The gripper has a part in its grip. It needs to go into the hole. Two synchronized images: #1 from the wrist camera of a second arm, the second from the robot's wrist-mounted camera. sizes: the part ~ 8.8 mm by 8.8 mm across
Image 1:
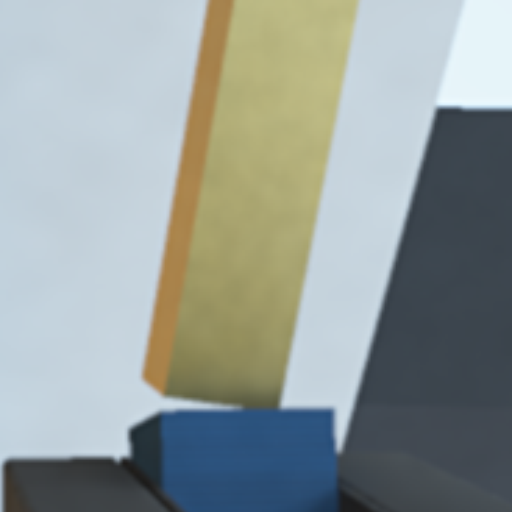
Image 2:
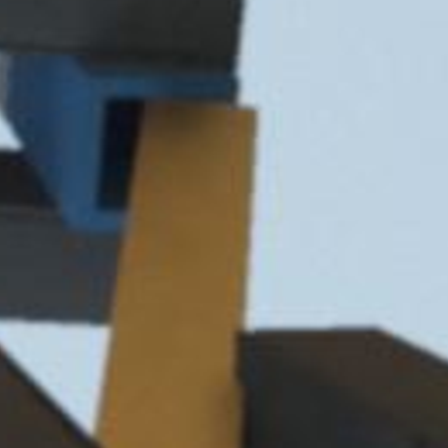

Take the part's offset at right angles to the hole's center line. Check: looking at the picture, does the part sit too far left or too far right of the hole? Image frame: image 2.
Too far right

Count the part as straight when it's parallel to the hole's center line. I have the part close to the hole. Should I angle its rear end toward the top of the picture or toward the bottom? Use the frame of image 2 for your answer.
Top

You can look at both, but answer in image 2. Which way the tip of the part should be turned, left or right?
It should be turned to the left.

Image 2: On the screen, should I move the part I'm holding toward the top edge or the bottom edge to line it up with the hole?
bottom

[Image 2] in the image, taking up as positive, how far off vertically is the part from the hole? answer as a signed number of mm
+0.7 mm
